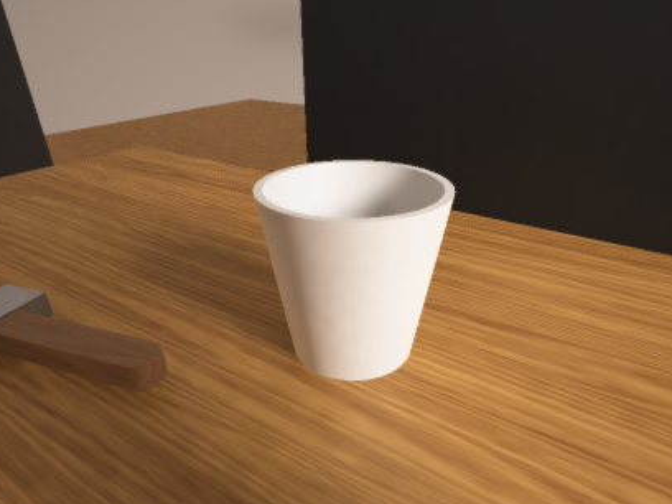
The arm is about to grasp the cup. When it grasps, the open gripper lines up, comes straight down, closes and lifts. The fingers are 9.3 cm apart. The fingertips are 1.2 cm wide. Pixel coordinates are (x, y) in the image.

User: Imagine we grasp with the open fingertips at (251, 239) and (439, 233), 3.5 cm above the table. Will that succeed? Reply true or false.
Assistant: false
